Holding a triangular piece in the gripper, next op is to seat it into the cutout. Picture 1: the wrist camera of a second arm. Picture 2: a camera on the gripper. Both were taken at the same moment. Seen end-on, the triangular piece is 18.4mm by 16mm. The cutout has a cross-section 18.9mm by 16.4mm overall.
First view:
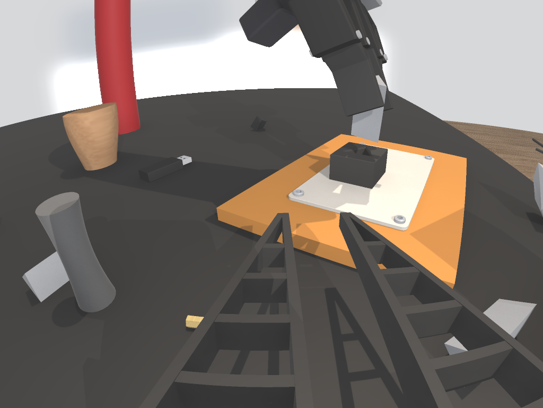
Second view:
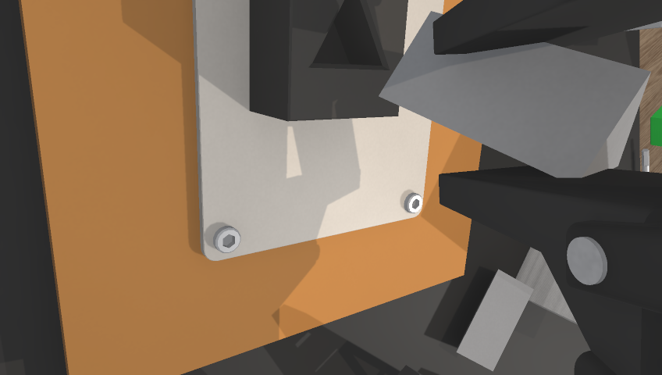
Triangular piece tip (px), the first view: x=367, y=135
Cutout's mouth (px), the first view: x=360, y=151
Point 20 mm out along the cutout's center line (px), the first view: x=362, y=122
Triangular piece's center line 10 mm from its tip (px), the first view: x=368, y=121
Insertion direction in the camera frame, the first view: [0.04, 0.88, 0.47]
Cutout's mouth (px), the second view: x=353, y=37
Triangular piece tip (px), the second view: x=415, y=67
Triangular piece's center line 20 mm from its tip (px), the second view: x=506, y=101
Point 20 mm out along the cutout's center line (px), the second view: x=423, y=37
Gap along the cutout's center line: 13.5 mm
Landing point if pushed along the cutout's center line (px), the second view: x=371, y=64
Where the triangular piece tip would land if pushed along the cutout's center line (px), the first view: x=365, y=154

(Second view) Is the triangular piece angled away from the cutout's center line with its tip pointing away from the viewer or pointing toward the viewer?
Toward

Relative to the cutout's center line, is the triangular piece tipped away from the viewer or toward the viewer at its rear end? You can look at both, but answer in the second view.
Away

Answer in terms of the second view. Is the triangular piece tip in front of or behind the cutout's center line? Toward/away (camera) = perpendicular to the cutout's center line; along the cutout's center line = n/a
Behind

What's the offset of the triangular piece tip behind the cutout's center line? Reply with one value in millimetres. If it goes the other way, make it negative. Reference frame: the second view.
5.3

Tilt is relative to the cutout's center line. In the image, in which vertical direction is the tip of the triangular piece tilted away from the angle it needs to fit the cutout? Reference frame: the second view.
Up

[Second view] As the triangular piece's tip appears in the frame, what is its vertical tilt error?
Tip tilted up

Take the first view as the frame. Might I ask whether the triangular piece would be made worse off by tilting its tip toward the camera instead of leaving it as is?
No

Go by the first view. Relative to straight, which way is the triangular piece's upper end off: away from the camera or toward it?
Its upper end is off toward the camera.
